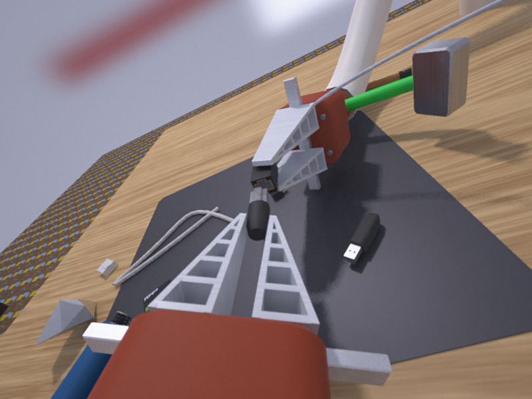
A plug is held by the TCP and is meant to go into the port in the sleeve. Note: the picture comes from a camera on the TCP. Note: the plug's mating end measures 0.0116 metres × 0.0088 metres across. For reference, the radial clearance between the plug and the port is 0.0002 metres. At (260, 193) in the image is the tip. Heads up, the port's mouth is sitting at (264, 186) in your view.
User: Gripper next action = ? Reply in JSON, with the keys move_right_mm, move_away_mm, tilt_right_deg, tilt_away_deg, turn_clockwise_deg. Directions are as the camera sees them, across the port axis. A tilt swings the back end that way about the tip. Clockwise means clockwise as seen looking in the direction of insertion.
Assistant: {"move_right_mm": 2.4, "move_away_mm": 0.3, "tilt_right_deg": -1, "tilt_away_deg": 1, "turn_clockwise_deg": -5}
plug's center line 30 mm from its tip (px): (258, 223)
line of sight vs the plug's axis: 38°
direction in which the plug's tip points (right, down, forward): [0.02, -0.63, 0.77]
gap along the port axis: 9 mm
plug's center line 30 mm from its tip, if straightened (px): (256, 224)
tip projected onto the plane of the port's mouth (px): (260, 185)
